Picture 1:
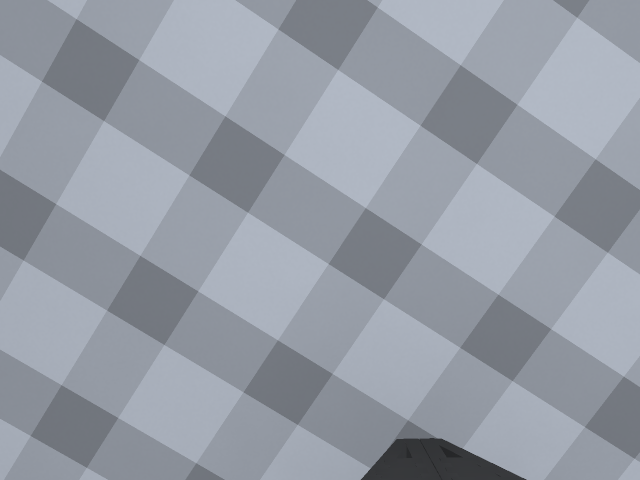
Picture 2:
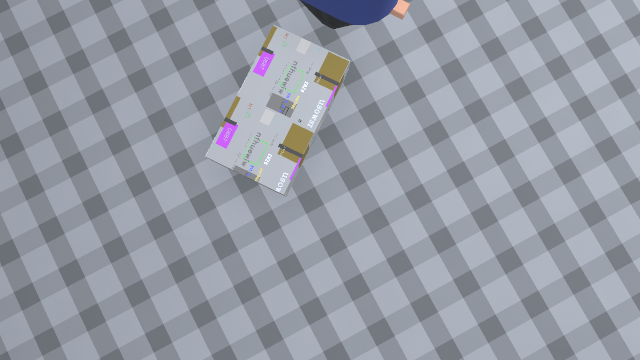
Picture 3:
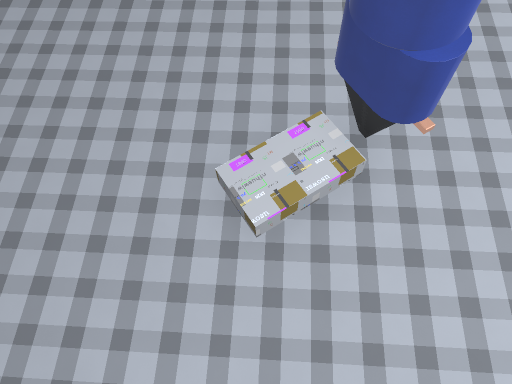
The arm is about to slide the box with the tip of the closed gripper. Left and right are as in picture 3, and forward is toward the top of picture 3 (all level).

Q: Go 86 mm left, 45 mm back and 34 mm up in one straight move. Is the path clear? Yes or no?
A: No
